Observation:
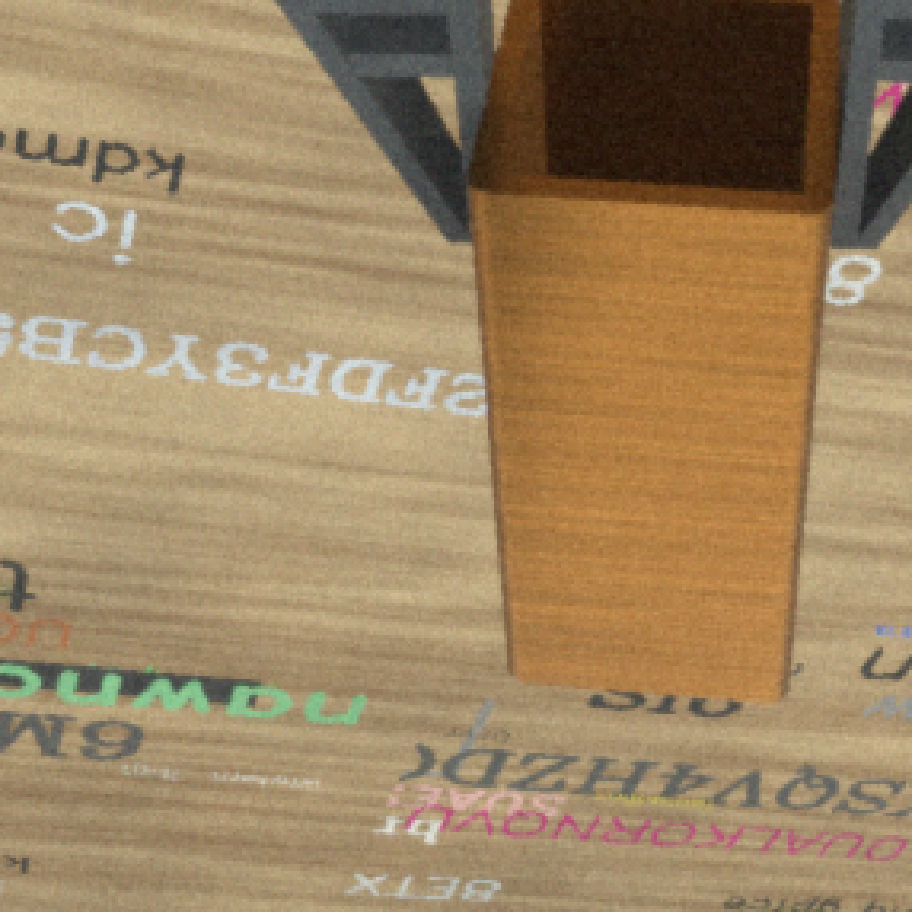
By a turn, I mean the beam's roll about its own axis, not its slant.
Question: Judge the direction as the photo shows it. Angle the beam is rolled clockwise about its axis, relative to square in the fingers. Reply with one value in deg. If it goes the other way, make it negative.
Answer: 5
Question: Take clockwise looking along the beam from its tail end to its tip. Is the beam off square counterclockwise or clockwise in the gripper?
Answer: Clockwise
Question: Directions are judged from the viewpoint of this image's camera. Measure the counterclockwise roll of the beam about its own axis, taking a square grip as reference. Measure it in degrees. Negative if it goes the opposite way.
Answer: -5
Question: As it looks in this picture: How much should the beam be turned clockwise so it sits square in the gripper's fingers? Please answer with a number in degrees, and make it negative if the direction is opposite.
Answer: -5
